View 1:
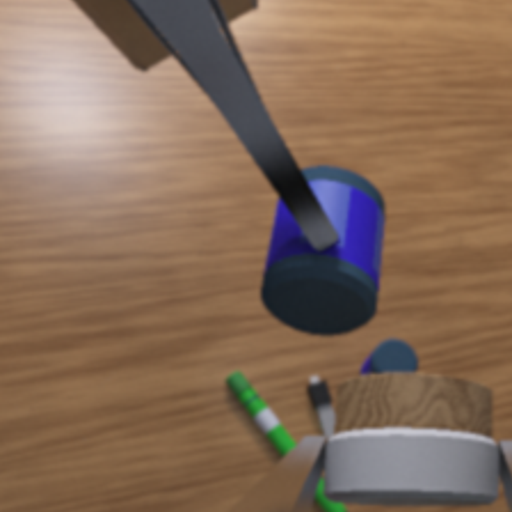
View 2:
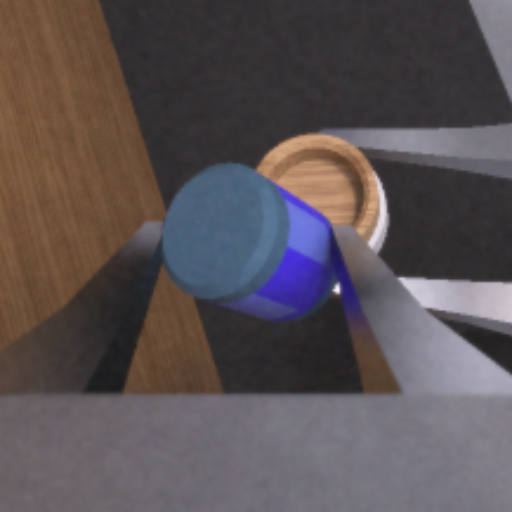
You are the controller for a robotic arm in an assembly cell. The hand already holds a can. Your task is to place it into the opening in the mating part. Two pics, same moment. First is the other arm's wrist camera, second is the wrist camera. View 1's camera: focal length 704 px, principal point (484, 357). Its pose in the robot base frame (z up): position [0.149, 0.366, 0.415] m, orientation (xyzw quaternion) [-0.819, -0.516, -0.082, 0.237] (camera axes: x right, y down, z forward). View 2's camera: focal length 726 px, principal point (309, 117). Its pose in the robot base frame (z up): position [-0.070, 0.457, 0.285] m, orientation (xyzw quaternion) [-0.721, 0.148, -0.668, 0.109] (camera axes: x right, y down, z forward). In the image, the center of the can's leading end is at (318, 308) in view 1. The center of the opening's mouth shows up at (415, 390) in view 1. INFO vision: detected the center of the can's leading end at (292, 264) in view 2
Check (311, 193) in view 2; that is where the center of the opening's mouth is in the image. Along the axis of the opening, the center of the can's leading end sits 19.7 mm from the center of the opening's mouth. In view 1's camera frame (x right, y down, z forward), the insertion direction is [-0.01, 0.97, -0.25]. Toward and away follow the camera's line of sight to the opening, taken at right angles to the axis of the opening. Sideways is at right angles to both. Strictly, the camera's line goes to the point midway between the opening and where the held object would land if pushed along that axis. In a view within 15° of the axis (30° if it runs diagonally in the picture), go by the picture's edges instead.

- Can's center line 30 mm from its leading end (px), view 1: (331, 216)
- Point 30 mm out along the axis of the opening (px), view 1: (420, 270)
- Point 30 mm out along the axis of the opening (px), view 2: (293, 154)
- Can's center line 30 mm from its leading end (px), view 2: (226, 233)
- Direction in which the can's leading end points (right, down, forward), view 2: [0.44, 0.38, 0.82]
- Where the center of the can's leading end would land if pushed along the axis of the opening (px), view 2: (305, 281)
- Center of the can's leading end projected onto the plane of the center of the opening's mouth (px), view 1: (312, 388)

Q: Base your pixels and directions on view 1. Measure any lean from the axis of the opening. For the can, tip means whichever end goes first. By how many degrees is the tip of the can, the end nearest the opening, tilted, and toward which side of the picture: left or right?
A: 1.7° to the left

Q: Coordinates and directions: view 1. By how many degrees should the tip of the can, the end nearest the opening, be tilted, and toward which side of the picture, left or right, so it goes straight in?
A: 1.7° to the right

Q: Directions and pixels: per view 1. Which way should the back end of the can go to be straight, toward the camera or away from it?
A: Toward the camera, by 17.0°.

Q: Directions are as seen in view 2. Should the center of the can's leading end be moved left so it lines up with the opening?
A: No
